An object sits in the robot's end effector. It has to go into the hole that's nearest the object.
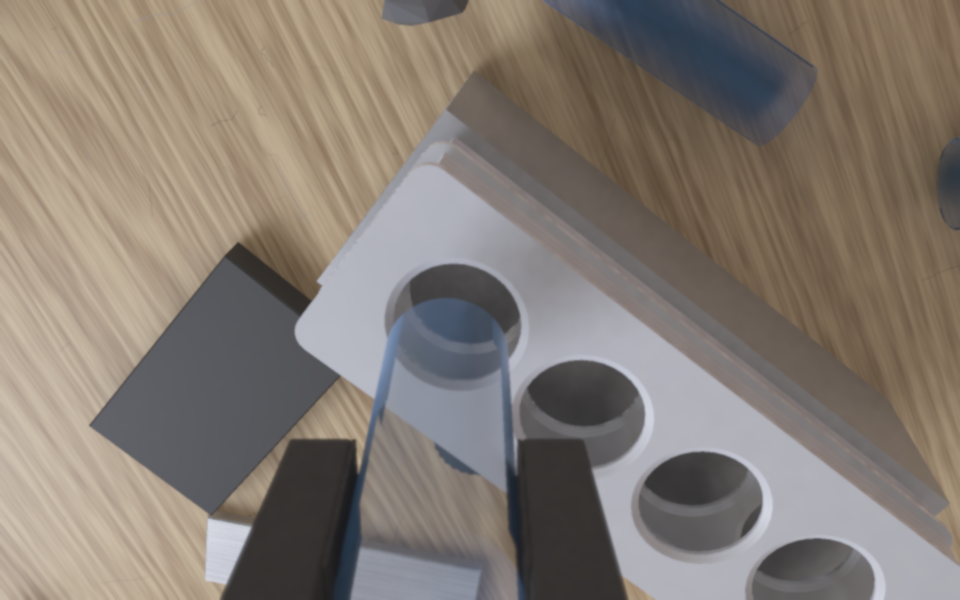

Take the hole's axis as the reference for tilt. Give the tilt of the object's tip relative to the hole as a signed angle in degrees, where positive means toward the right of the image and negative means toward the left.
-6°
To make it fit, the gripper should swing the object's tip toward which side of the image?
Right
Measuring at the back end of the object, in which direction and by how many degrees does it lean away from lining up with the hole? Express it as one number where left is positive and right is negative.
-6°
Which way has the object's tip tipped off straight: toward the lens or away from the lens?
Away from the lens, by 2°.
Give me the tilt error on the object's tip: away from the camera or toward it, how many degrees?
Away from the camera, 2°
